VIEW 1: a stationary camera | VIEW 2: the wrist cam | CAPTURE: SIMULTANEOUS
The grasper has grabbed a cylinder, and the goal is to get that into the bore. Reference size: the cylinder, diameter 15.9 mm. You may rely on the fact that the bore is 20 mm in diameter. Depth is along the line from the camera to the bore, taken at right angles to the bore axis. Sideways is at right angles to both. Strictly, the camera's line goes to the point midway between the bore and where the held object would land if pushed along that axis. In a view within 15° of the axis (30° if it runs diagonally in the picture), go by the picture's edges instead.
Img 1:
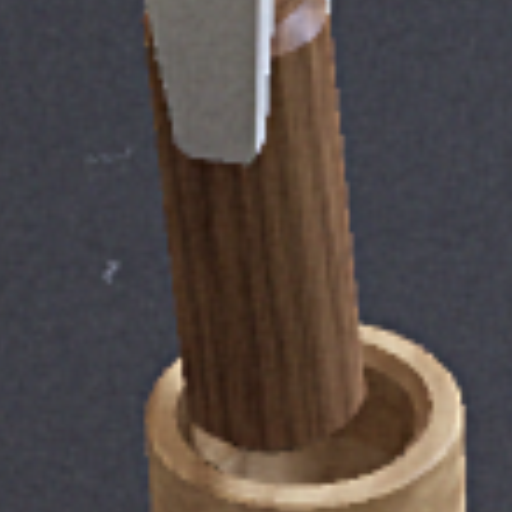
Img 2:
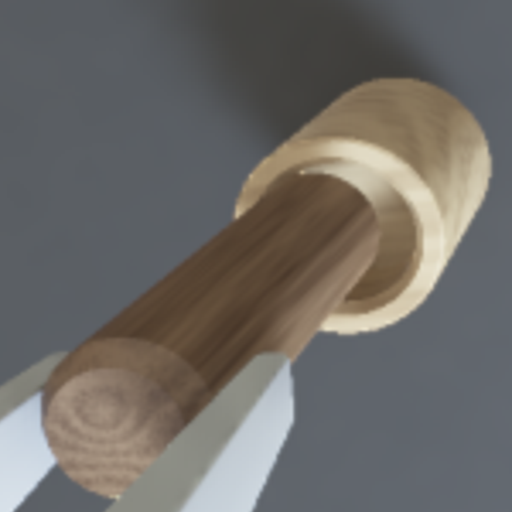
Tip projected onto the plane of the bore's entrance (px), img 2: (325, 223)
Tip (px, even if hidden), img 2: (324, 225)
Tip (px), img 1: (276, 411)
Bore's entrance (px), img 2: (338, 237)
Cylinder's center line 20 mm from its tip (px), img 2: (248, 301)
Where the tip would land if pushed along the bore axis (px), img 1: (276, 414)
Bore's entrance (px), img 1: (303, 408)
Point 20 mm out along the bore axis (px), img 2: (266, 322)
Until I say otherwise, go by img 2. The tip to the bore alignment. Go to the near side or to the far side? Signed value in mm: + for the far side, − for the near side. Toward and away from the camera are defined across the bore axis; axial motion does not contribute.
0.6
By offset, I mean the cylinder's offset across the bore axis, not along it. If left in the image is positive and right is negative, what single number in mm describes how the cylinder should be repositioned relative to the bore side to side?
-2.4 mm
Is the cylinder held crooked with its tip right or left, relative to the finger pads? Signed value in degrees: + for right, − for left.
0.4
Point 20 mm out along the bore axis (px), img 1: (293, 219)
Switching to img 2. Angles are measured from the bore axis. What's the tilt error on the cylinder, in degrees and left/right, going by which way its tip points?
1.8° right
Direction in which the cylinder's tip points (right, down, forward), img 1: [0.11, 0.89, 0.43]
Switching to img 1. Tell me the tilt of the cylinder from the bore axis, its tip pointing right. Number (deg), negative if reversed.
2.3
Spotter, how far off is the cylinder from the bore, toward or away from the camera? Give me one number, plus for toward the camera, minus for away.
+0.8 mm
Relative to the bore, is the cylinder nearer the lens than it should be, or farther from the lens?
Nearer
